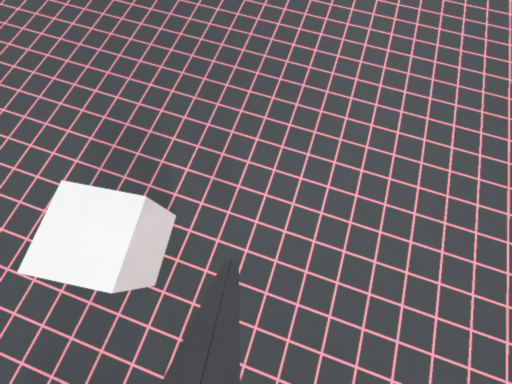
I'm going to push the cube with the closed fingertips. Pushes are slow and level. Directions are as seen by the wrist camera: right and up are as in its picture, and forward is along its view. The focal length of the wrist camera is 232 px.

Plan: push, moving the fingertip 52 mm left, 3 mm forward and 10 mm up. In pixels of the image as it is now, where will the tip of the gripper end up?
(127, 240)

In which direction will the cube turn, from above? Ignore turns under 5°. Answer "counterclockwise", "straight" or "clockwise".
straight
